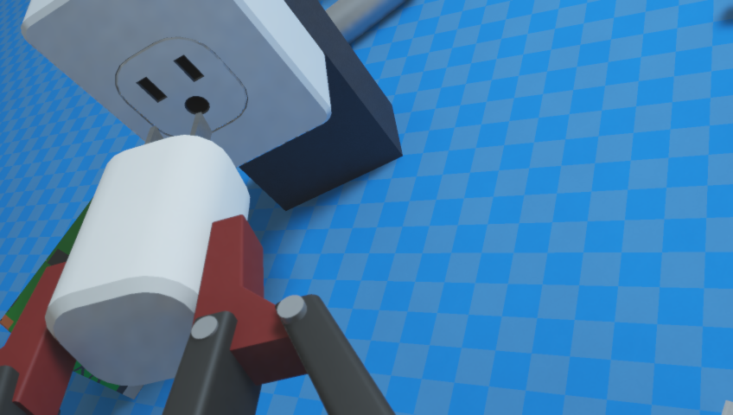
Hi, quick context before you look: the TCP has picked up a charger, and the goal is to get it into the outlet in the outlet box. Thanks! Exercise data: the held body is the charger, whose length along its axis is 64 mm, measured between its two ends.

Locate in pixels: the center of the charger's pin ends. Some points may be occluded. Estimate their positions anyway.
(191,144)

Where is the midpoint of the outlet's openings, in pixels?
(183,91)

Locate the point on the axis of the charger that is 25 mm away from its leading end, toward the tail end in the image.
(174,206)

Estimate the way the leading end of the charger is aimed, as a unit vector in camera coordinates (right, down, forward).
[-0.04, -0.65, 0.76]

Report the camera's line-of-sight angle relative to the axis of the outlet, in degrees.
39

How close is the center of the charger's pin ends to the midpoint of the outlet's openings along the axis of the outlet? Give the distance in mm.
17 mm

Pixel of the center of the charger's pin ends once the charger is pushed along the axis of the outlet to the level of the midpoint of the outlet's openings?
(194,102)

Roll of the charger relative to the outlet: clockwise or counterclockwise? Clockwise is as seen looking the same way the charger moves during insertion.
Clockwise

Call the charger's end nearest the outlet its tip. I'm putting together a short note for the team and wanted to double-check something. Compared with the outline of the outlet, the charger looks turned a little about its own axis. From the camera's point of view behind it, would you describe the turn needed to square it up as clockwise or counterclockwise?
Counterclockwise

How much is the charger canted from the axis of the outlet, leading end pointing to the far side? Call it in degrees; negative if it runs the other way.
7

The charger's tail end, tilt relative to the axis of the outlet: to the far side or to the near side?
Near side

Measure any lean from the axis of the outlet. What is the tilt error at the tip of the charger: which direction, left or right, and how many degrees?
Right, 6°

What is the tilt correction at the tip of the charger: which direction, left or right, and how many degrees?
Left, 6°

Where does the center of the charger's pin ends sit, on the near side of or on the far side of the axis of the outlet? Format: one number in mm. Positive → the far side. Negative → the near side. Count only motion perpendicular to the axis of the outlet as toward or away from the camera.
3

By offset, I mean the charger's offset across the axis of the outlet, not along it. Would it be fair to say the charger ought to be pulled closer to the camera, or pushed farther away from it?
pulled

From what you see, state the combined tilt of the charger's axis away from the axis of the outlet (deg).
9
